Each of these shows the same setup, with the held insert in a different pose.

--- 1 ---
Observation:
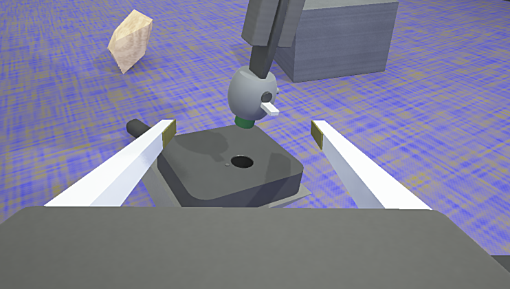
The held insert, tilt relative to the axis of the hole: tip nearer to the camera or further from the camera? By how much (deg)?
further, 3°
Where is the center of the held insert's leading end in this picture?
[244, 123]
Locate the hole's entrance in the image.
[242, 161]
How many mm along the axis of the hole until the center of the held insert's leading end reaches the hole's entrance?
20.7 mm

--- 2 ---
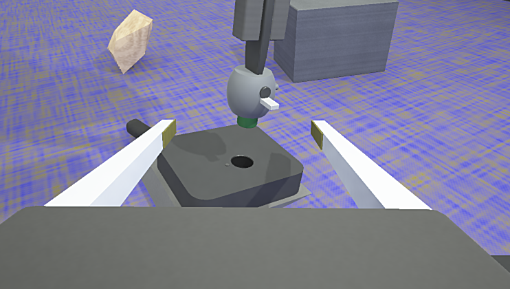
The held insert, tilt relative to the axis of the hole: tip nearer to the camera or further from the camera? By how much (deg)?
0°
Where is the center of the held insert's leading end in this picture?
[246, 123]
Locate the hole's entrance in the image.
[242, 161]
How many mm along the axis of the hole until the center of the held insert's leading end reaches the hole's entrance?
22.0 mm

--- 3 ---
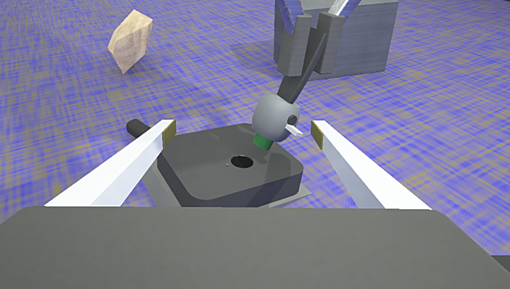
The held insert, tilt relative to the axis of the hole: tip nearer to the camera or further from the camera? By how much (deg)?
nearer, 12°
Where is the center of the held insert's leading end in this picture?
[260, 145]
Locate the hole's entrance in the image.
[242, 161]
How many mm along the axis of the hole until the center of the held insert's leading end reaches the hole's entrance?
7.6 mm

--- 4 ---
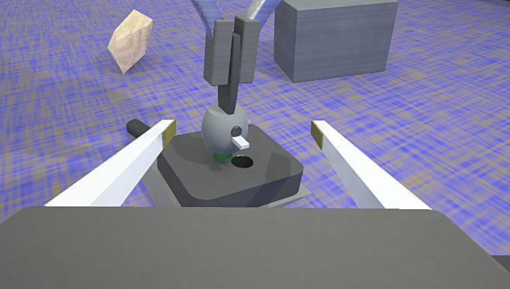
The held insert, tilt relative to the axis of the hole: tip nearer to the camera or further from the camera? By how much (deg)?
further, 1°
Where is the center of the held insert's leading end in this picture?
[222, 157]
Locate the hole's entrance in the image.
[242, 161]
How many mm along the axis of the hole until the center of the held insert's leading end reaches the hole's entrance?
1.6 mm

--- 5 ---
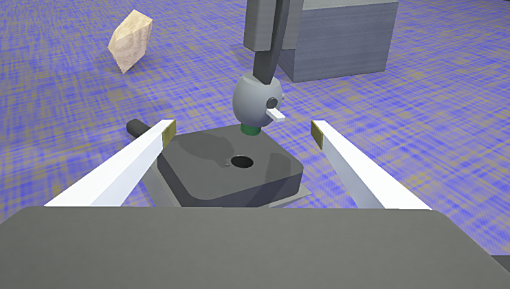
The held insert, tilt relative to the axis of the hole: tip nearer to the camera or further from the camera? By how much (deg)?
further, 2°
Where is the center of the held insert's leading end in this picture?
[250, 130]
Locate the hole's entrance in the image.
[242, 161]
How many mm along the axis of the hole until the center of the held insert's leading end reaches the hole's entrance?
19.4 mm

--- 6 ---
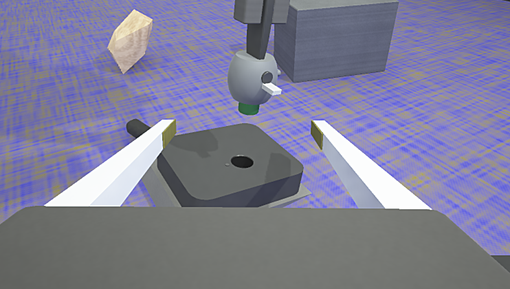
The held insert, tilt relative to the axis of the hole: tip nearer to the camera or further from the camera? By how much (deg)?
0°
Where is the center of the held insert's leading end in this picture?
[248, 110]
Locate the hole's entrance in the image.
[242, 161]
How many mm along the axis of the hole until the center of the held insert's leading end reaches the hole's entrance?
28.9 mm
